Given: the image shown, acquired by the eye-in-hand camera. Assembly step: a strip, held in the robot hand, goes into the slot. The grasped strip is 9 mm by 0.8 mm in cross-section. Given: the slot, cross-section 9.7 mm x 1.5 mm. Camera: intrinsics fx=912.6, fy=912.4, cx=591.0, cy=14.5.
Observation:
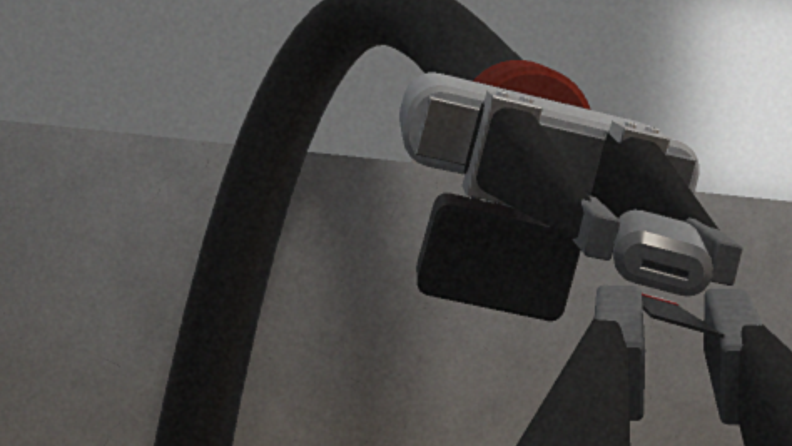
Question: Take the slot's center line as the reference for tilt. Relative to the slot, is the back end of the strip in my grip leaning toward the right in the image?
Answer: Yes
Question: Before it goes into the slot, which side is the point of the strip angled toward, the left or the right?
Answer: It's angled toward the left.
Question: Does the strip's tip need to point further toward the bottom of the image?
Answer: No
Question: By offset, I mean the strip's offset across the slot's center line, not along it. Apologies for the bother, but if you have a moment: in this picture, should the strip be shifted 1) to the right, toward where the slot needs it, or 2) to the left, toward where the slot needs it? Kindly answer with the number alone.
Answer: 1
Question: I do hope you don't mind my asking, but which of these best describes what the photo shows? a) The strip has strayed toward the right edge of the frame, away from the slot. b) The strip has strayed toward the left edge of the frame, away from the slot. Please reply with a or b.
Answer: b
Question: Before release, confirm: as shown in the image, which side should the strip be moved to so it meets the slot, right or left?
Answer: Right
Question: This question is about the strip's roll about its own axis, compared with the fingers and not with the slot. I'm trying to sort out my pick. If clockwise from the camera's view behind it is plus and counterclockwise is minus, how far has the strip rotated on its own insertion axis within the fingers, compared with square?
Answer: 14°
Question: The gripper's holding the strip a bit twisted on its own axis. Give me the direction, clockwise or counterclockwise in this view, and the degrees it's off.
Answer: Clockwise, 14°
